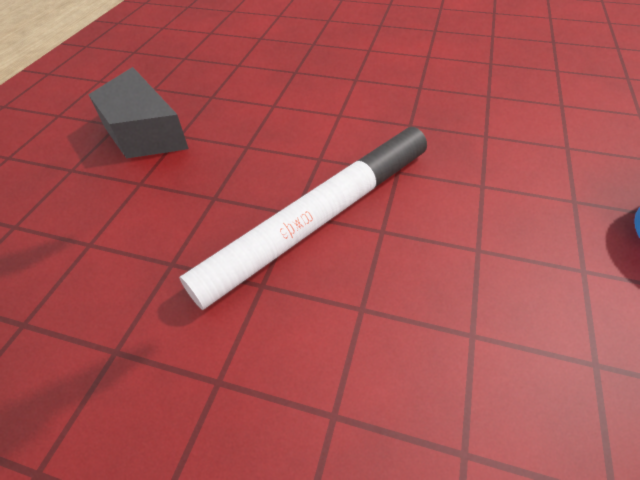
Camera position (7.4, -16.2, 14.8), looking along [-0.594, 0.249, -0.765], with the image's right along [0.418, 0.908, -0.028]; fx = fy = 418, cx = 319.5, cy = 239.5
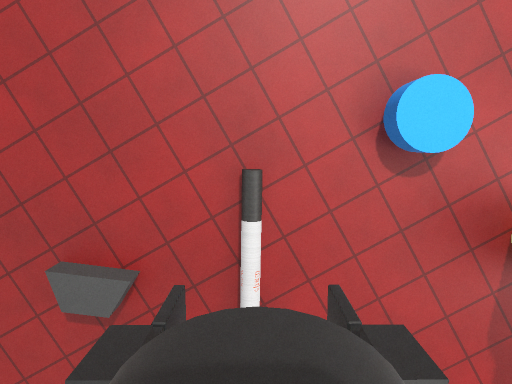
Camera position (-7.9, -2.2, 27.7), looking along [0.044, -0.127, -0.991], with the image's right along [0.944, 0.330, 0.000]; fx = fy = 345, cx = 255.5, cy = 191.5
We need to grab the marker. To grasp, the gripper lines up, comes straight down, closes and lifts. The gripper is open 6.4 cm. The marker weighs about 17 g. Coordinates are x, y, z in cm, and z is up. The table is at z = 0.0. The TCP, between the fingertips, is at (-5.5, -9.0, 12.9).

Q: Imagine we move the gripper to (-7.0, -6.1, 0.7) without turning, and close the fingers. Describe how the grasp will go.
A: It's held firmly, and lifts cleanly.

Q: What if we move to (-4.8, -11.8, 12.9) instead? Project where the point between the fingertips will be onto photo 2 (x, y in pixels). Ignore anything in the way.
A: (251, 363)

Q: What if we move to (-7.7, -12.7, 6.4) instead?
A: (205, 299)

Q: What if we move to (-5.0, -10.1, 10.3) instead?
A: (258, 303)

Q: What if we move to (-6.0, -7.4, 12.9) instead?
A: (258, 270)

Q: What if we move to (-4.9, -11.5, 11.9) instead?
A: (250, 344)

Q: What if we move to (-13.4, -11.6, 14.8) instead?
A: (45, 323)

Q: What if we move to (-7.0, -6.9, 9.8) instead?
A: (242, 234)

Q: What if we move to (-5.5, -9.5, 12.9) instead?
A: (253, 315)
